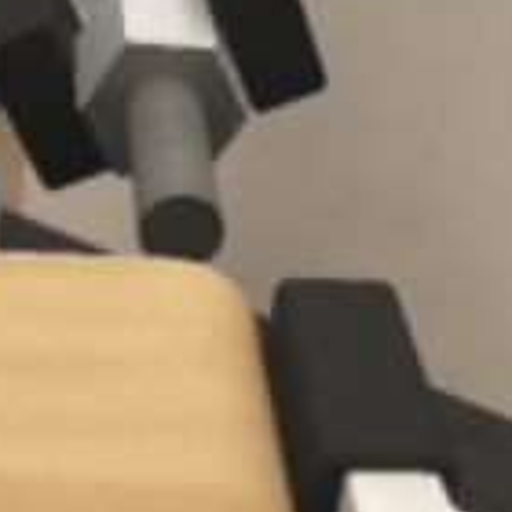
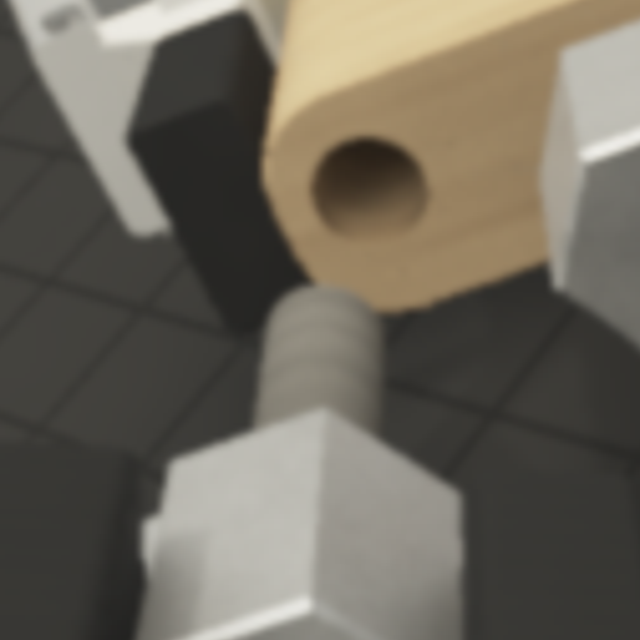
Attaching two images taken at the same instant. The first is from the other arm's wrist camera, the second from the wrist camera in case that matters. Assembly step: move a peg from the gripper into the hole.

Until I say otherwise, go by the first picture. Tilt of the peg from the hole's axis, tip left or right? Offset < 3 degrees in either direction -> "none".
none
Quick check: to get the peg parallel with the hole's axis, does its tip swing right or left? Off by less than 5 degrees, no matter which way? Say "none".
none
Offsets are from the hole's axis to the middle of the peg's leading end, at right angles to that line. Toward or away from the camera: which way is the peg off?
Away from the camera
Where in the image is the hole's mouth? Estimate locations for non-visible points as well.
(159, 350)
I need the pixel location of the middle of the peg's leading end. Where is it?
(181, 233)
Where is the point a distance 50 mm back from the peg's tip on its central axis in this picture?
(155, 49)
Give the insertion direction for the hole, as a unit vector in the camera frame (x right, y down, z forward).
[0.07, 0.58, -0.81]
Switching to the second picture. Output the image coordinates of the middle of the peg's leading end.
(326, 338)
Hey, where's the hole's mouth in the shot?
(369, 191)
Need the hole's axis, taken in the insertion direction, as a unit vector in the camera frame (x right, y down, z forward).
[-0.08, -0.59, 0.80]
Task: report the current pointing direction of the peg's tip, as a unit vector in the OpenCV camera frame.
[-0.08, -0.59, 0.80]
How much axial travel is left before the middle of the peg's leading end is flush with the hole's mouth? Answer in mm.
23.8 mm
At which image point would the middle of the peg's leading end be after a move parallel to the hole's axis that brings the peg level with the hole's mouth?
(336, 215)
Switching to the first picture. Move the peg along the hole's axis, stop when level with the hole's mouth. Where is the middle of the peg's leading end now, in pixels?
(198, 360)
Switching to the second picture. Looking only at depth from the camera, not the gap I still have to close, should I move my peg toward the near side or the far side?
Toward the near side.
